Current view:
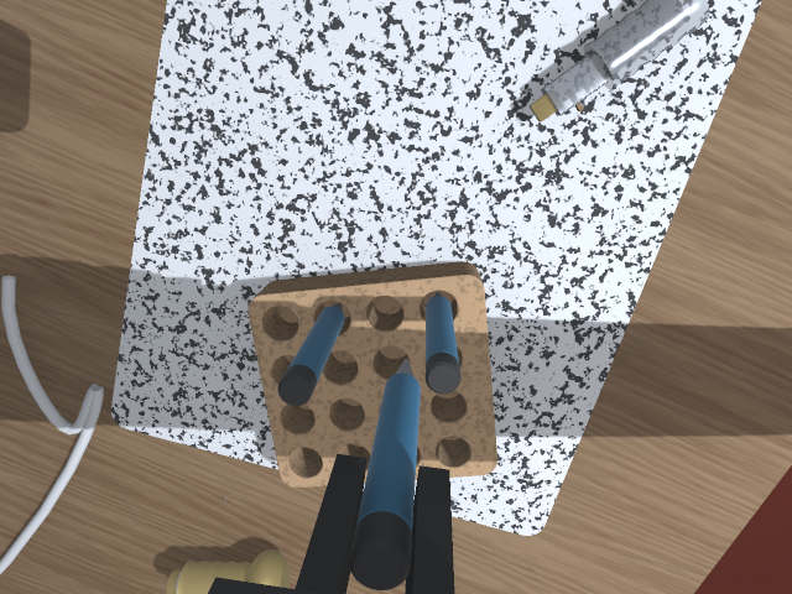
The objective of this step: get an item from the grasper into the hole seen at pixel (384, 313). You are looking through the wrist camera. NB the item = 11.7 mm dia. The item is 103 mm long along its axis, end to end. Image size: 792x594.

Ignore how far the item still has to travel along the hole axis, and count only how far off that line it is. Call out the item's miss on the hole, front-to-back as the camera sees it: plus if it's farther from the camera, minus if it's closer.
-2.0 mm
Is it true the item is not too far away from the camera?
Yes
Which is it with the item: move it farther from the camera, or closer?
Move it farther from the camera, 2.0 mm.
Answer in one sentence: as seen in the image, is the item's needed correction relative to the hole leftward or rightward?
Its needed correction is leftward.
